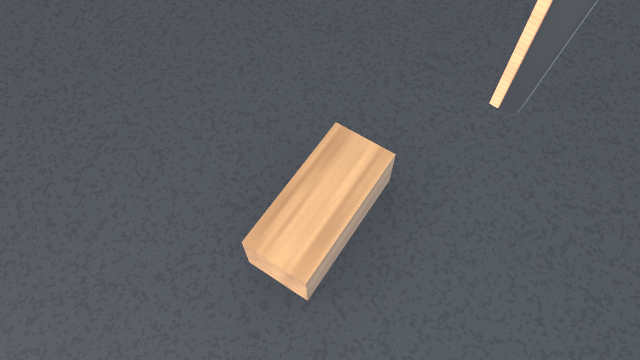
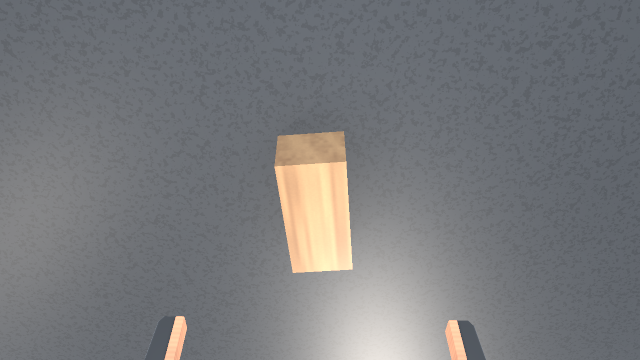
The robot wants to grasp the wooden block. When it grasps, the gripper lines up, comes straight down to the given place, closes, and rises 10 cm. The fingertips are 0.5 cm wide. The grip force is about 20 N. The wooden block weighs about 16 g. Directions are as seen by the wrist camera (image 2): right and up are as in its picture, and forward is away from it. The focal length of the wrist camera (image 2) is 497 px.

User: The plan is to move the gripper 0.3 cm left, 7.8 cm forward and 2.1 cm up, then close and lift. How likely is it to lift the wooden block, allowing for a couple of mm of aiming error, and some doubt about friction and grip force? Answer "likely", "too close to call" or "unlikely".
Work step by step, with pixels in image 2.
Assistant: Open fingertips: [230, 218] and [392, 221]
Their height above the table: 0.5 cm
Way in: clear.
The fingers overlap it by 1.4 cm from their tips.
Width at the pads: 2.4 cm
Once gripped, the pads press on it head-on.
Weight: about 16 g
Center of mass: [317, 205], 1.2 cm horizontally from the middle of where it's gripped
The pads can hold that.
Answer: likely

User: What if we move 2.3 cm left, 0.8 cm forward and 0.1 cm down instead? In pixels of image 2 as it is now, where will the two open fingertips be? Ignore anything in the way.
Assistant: [112, 317] and [357, 320]

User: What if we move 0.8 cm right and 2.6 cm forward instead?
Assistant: [233, 297] and [450, 300]

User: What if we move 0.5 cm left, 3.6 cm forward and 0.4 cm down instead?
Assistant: [200, 301] and [404, 304]

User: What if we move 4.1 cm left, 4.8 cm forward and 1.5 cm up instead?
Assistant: [106, 239] and [297, 242]
